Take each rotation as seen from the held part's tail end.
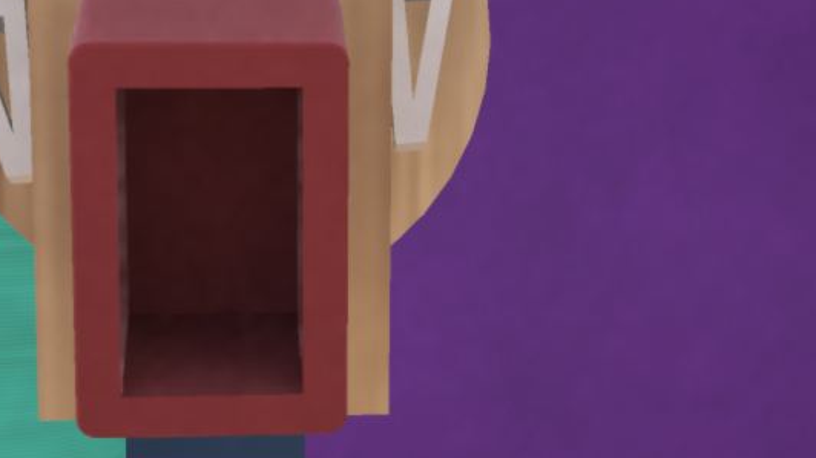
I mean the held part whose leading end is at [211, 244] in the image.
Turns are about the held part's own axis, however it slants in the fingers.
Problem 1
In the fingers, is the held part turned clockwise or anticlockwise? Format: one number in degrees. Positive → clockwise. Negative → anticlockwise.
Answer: -4.6

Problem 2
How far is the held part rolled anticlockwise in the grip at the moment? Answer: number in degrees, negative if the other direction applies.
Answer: 4.6
